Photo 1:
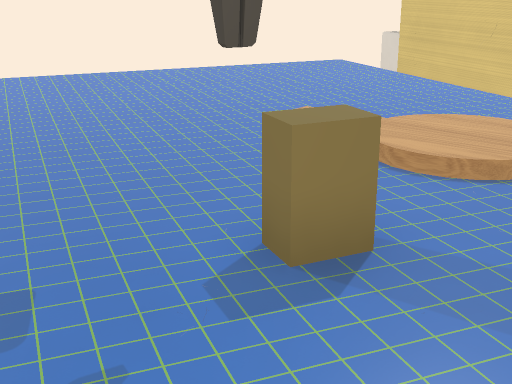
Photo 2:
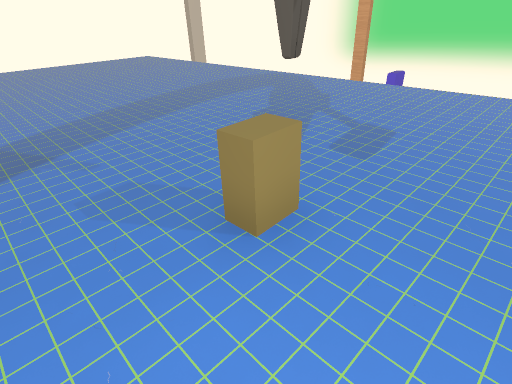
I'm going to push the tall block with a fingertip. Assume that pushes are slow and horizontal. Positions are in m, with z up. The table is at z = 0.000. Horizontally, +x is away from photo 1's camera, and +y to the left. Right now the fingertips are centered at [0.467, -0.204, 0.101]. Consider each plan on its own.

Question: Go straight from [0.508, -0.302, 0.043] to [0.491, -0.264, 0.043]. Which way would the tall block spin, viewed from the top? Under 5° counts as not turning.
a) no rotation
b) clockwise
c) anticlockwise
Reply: b

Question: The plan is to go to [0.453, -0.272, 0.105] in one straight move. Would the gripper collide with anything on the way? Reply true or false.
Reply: false

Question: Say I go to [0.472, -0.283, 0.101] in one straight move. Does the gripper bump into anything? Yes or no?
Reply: No
